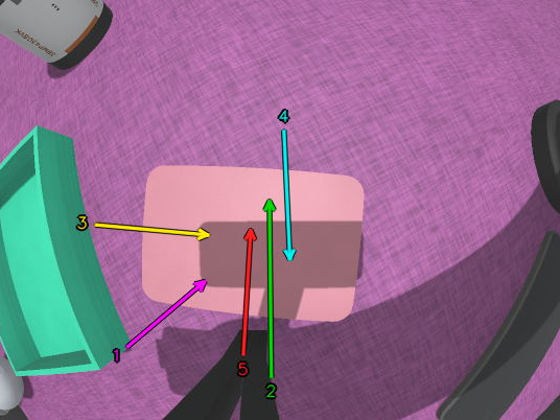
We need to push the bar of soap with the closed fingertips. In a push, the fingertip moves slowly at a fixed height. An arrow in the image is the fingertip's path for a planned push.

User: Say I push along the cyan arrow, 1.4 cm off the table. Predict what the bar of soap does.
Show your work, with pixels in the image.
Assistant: The push goes from [283, 130] to [289, 258].
In the image, it goes mostly down.
The center of mass is at [249, 240].
The push's line passes right of the center of mass.
Pushing down, right of the center of mass, turns it clockwise.
Answer: It slides, and turns clockwise by about 30° (seen from above).
